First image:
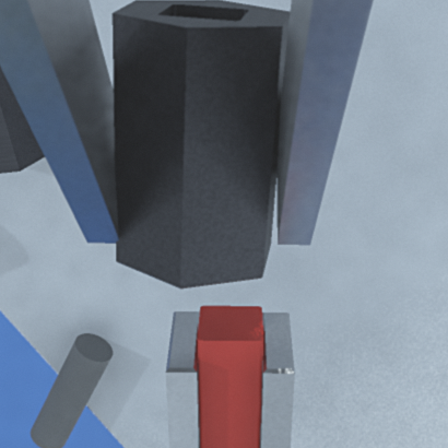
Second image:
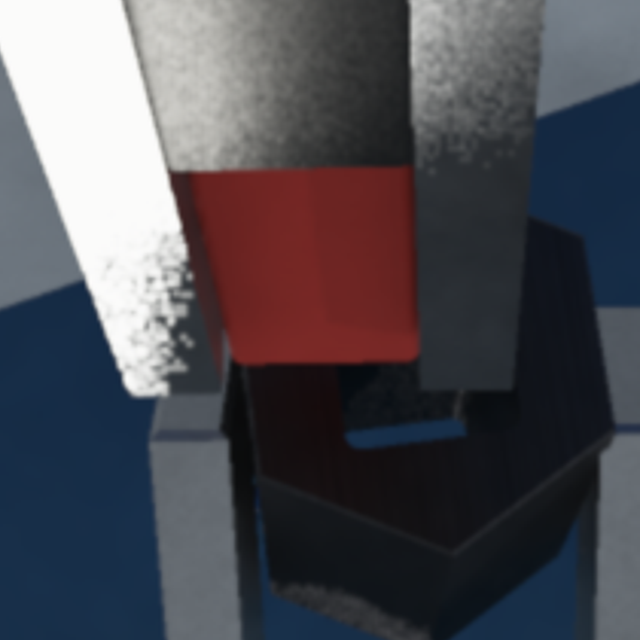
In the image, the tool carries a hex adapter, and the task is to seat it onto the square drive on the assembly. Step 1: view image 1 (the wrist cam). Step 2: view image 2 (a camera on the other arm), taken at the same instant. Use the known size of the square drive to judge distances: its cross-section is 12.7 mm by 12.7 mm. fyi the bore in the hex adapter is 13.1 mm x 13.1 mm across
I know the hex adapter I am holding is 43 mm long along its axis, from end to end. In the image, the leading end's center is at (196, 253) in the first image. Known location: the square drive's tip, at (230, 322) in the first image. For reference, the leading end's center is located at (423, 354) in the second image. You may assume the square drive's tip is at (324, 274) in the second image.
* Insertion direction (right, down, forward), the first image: [0.00, 0.84, 0.54]
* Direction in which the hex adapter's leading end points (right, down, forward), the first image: [-0.05, 0.88, 0.48]
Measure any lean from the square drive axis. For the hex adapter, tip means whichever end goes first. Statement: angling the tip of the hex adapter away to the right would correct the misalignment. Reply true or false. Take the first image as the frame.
true
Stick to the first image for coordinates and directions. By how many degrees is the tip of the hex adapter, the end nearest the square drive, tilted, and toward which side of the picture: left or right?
3° to the left
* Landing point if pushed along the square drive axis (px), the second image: (421, 271)
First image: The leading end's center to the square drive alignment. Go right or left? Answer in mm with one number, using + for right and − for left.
6.5
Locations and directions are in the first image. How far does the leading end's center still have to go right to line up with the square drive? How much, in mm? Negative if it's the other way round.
6.5
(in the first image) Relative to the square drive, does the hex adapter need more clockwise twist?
No.
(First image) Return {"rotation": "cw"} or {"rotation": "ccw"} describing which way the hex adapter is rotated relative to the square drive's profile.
{"rotation": "cw"}
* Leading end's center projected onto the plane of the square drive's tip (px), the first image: (197, 322)
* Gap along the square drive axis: 15.3 mm
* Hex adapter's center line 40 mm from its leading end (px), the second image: (404, 486)
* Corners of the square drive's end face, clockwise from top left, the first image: (200, 305), (262, 305), (263, 341), (197, 340)
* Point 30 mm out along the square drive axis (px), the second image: (343, 424)
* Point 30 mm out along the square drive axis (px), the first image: (231, 181)
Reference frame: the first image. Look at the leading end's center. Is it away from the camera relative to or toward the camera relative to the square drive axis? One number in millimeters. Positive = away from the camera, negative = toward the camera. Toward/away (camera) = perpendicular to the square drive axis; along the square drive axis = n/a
0.3
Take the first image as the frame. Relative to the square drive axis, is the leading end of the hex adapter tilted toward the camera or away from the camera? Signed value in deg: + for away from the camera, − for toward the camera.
-4
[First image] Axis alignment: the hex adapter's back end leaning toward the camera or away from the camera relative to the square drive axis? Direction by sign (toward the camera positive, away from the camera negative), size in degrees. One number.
-4
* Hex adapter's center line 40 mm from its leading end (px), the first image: (204, 31)
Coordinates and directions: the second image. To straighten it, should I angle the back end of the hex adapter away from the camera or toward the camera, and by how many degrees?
Toward the camera, 4 degrees
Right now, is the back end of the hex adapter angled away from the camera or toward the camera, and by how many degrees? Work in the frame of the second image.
Away from the camera, 4 degrees
